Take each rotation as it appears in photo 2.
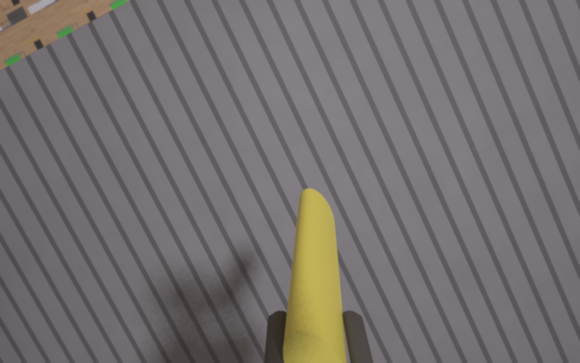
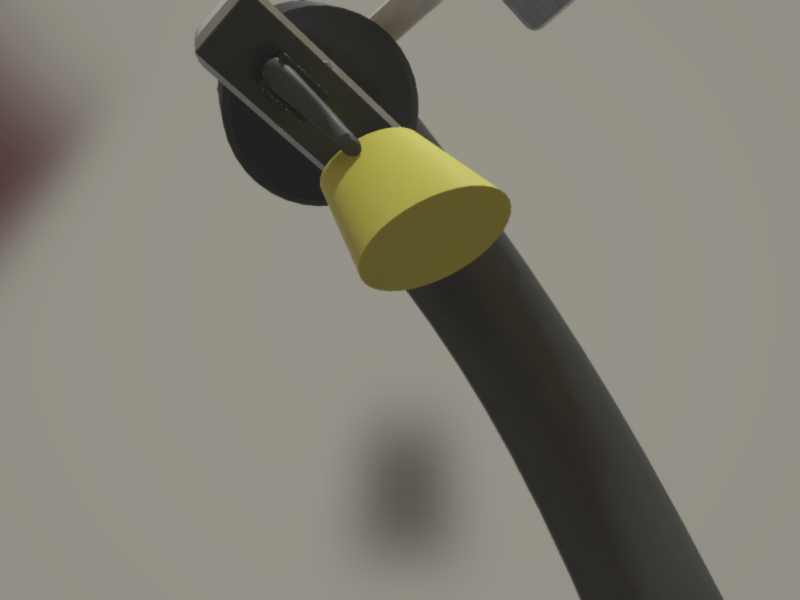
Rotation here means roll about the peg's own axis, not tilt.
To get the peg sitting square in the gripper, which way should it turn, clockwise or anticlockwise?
anticlockwise
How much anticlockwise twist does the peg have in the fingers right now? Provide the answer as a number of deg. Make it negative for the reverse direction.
-21
